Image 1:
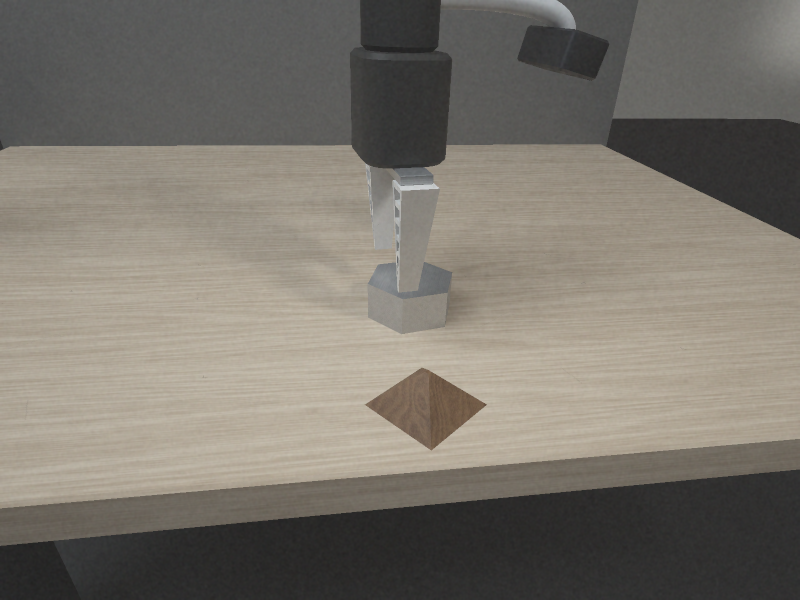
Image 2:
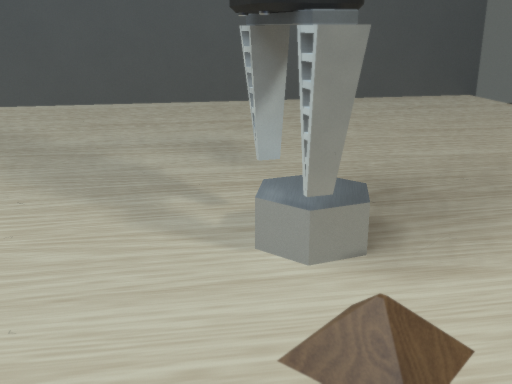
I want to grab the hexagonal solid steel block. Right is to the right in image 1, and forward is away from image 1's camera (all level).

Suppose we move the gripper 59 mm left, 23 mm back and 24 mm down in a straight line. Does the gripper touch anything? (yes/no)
no
